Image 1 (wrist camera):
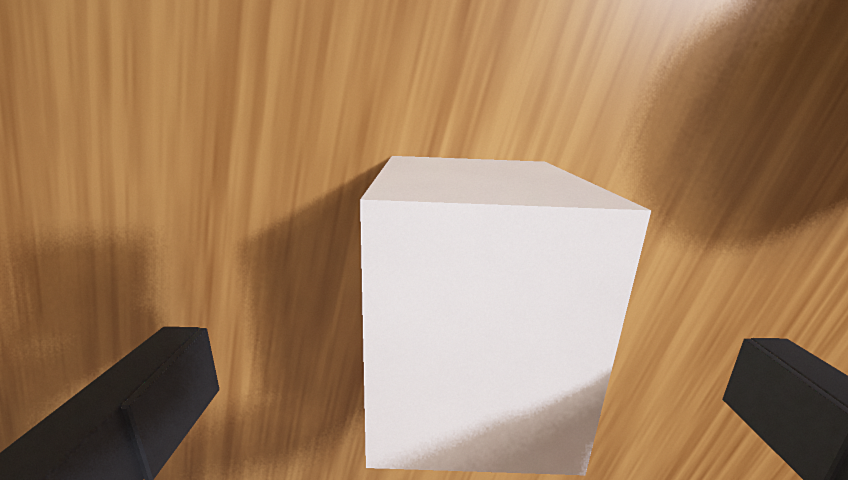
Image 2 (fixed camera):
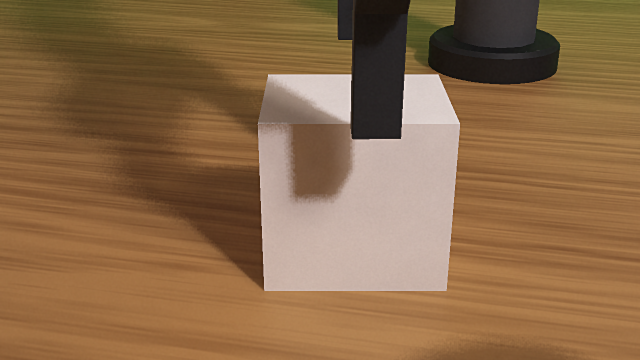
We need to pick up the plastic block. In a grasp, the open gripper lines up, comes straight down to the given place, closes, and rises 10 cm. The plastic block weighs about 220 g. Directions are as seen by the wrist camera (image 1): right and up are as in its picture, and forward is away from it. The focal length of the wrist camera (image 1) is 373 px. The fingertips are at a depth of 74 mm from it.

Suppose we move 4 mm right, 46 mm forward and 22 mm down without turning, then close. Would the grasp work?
Yes.
